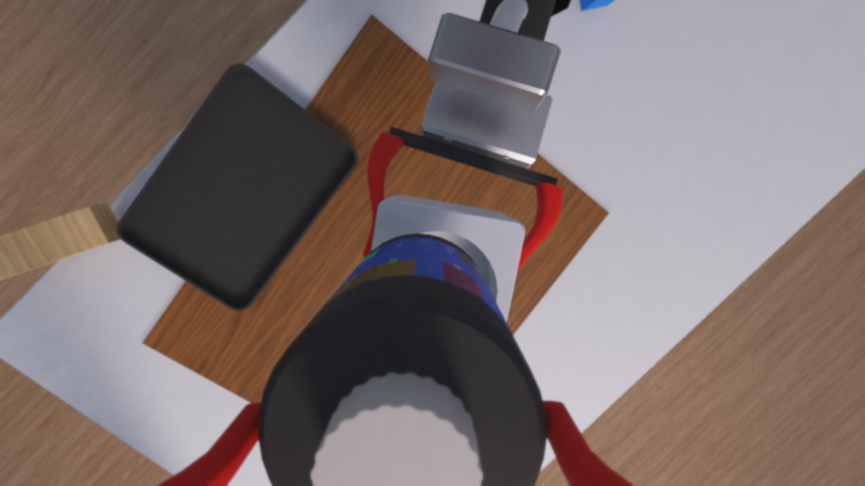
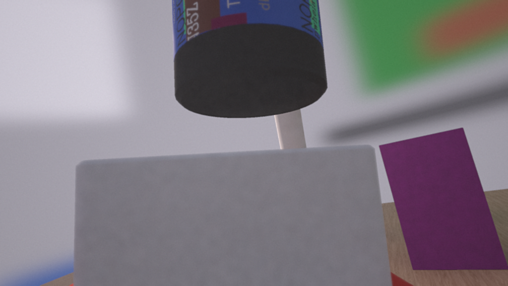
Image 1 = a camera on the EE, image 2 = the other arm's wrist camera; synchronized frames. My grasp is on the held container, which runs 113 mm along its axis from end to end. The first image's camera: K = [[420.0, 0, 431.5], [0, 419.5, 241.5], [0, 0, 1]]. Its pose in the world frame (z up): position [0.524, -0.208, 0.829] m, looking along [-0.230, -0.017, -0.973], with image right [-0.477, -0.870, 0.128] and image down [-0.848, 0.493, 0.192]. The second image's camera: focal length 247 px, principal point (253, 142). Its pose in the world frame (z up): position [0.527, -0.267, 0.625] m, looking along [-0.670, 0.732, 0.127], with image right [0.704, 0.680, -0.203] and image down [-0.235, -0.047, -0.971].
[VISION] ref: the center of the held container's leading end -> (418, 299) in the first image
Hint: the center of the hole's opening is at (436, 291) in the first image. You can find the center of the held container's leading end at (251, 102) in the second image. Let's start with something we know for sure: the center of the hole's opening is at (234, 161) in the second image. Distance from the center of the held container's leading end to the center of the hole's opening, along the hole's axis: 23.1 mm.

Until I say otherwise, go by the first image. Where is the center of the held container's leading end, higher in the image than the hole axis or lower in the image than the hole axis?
Higher

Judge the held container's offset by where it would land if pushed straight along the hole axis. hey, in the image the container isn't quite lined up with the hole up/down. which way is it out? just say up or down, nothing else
up

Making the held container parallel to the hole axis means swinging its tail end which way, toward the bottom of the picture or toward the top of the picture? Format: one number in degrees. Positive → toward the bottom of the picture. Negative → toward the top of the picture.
0
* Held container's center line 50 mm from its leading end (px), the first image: (413, 343)
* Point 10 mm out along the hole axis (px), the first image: (436, 297)
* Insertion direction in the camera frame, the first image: [0.00, -0.15, 0.99]
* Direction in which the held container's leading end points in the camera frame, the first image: [0.00, -0.15, 0.99]
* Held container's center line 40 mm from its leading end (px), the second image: (245, 11)
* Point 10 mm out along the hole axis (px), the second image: (232, 136)
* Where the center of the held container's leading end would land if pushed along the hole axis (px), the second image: (255, 159)
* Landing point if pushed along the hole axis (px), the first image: (419, 286)
